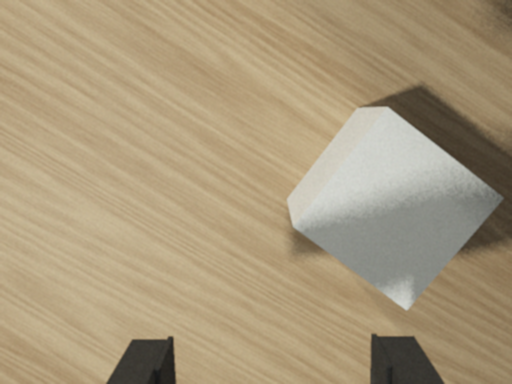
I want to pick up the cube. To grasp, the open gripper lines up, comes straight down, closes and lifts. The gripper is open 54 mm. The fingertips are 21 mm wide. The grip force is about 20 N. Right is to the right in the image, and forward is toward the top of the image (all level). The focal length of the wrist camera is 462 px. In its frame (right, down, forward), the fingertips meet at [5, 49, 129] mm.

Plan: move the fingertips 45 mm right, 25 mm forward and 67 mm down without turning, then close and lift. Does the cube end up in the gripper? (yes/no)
no
